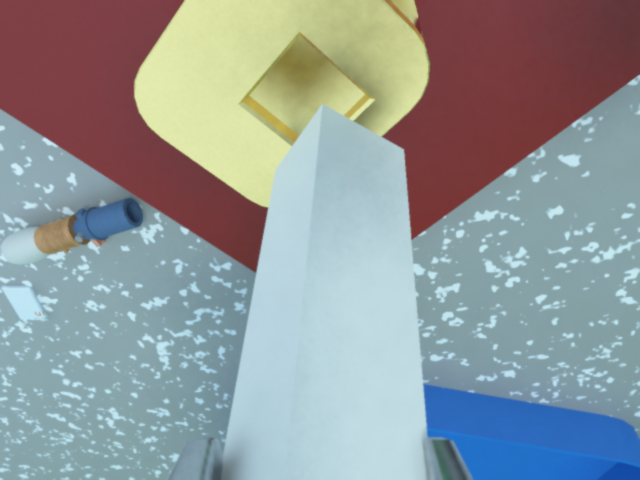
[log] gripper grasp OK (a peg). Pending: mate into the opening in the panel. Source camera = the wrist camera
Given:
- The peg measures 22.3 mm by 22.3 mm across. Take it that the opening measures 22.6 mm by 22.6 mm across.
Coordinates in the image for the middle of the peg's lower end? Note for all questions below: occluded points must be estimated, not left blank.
x=338, y=157
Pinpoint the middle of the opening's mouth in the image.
x=305, y=101
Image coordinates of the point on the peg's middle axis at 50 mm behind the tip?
x=327, y=335
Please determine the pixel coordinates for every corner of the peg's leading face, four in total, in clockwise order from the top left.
x=324, y=106, x=397, y=147, x=349, y=200, x=281, y=166
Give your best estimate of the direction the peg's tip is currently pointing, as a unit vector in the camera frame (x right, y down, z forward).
[0.06, -0.73, 0.68]
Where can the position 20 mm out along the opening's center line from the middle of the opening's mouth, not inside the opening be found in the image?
x=297, y=142
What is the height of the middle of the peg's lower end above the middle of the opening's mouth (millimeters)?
12.0 mm
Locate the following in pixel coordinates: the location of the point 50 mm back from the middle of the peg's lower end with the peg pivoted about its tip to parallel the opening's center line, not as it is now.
x=325, y=313
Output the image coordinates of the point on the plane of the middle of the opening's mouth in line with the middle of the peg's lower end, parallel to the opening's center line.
x=339, y=133
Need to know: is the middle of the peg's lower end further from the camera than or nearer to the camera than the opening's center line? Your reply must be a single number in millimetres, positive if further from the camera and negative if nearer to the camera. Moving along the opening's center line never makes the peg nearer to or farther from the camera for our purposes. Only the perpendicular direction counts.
7.2
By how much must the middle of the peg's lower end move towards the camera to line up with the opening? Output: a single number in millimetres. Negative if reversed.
7.2
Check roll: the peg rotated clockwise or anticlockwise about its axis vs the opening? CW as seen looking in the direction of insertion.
anticlockwise
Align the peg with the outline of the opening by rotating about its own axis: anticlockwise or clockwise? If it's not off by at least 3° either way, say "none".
clockwise
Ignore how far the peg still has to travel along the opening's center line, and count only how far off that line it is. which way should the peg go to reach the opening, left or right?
left
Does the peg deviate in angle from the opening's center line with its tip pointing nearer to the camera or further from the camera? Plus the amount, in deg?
nearer, 7.0°
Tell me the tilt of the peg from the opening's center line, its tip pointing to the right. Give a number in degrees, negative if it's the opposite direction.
-1.3
